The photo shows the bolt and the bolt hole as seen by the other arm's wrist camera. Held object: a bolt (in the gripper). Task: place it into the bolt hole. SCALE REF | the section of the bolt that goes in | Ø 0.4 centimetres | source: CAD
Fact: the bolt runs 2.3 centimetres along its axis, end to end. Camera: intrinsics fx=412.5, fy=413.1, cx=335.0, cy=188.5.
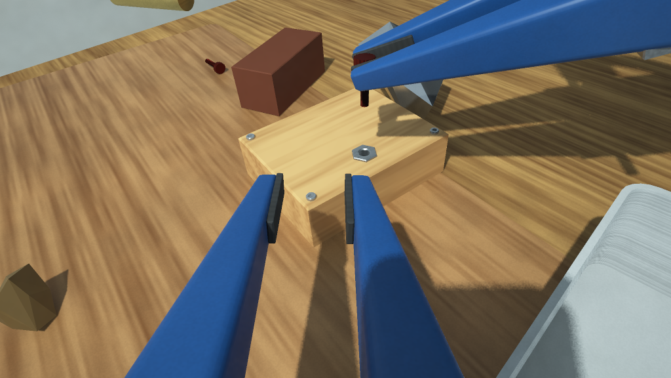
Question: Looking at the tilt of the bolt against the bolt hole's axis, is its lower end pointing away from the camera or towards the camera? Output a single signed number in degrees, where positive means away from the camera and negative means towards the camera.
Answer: -7
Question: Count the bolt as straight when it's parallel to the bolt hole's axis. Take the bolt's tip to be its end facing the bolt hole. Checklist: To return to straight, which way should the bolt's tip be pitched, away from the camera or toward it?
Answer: The tip should be pitched 7° away from the camera.
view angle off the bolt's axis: 65°
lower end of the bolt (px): (364, 105)
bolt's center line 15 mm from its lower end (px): (364, 74)
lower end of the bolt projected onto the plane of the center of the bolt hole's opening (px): (365, 156)
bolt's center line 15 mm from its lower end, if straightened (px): (364, 75)
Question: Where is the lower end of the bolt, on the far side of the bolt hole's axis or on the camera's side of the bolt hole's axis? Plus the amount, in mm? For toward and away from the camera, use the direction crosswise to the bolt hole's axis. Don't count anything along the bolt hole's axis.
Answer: 3.4 mm to the camera's side
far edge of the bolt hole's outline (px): (364, 148)
